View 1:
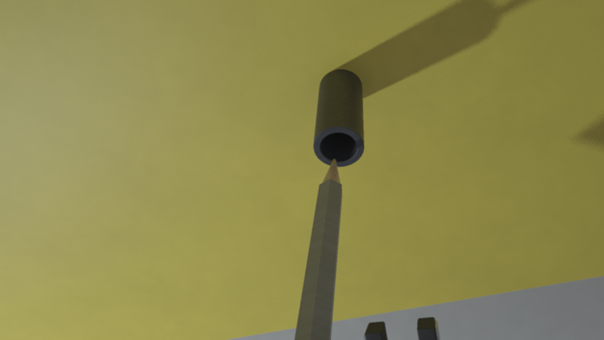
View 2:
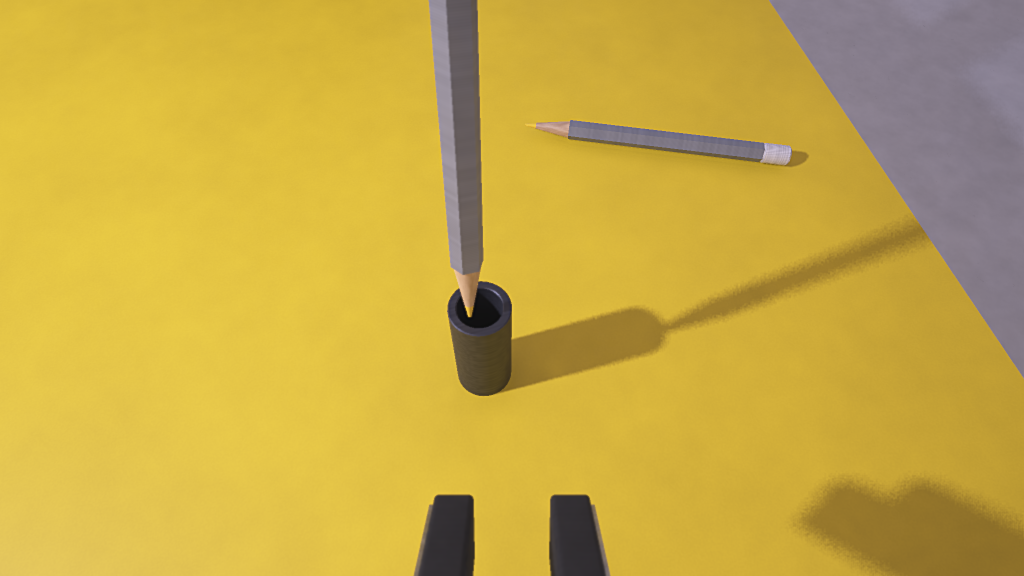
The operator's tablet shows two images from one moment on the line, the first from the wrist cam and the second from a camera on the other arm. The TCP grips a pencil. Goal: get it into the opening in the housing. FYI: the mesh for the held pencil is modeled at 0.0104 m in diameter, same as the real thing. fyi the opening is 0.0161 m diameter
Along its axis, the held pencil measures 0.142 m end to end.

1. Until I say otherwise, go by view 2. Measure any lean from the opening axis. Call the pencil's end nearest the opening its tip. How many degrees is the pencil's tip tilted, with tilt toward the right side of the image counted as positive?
-1.9°
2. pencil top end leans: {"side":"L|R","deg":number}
{"side":"R","deg":1.9}
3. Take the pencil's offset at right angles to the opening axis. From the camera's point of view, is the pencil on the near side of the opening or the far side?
The near side.
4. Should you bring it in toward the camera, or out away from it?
Out away from it
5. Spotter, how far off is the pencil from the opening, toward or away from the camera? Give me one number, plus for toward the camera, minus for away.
+4.2 mm
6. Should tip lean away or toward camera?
away
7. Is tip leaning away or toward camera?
toward
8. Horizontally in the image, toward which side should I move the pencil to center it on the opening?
The right.
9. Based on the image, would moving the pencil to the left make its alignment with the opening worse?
Yes
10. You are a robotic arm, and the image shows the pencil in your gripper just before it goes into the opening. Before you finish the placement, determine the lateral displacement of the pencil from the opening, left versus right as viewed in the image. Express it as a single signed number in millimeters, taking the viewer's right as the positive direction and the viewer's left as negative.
-3.5 mm
